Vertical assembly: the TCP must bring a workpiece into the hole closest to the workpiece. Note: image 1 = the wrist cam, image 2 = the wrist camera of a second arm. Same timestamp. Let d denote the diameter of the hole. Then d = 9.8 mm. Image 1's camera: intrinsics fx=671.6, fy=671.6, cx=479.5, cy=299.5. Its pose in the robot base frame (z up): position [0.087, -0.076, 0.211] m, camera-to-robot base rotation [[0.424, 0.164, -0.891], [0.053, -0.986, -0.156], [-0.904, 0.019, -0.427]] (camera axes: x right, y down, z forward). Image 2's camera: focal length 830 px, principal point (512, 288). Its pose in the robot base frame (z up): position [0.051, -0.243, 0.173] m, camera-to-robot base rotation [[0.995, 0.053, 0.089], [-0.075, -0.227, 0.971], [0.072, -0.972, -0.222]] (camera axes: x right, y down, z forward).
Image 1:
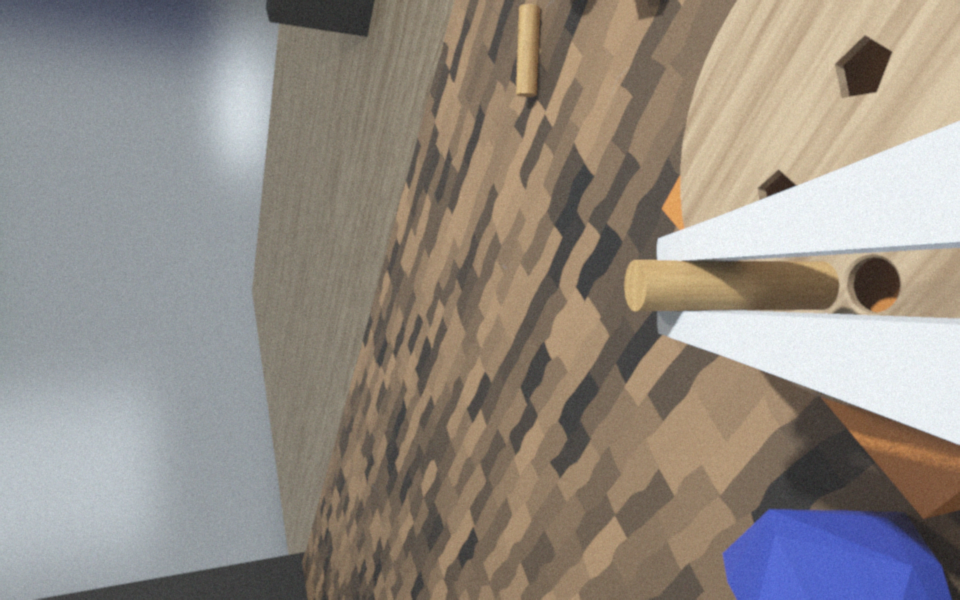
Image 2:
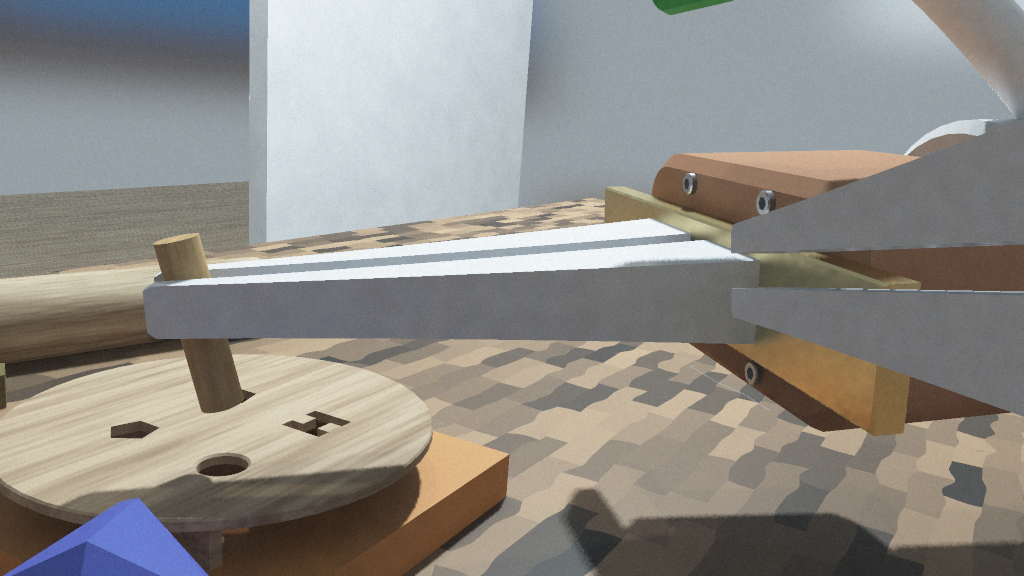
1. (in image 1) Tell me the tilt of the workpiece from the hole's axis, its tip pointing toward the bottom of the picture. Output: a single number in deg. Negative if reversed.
+1

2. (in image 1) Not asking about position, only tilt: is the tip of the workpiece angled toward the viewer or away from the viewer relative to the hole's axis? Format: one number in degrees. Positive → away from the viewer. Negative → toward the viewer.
-14

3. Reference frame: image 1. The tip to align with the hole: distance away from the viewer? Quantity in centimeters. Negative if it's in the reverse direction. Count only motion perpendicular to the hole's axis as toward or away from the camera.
+0.01
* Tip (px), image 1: (821, 285)
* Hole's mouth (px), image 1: (870, 285)
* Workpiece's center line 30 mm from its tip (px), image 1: (654, 285)
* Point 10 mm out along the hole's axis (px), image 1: (831, 285)
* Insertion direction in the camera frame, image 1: [0.90, -0.02, 0.43]
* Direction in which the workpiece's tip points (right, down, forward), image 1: [0.98, 0.00, 0.20]
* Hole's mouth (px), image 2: (222, 464)
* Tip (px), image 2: (222, 404)
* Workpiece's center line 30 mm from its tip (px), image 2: (181, 255)
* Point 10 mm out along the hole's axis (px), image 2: (222, 416)
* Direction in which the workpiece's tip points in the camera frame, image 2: [0.17, 0.95, 0.26]
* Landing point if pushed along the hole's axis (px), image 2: (223, 464)
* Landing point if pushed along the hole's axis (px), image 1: (871, 285)
